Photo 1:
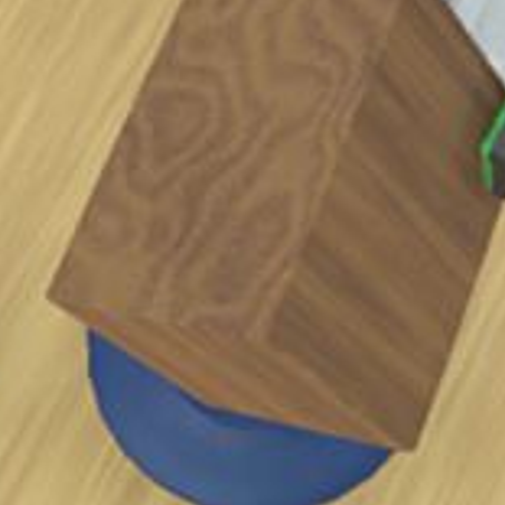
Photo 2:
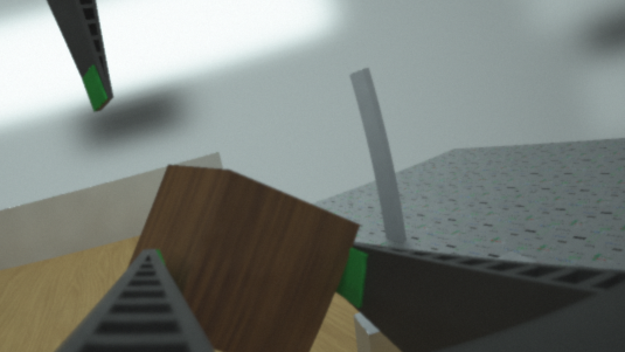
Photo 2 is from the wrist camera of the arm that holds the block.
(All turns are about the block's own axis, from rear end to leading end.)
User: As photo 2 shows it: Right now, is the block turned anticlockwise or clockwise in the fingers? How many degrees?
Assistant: 22° clockwise
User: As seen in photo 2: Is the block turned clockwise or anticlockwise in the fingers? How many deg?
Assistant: 22° clockwise
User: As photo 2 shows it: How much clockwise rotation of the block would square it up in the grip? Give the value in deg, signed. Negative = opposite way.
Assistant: -22
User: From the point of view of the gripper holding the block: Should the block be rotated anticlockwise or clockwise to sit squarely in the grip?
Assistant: anticlockwise
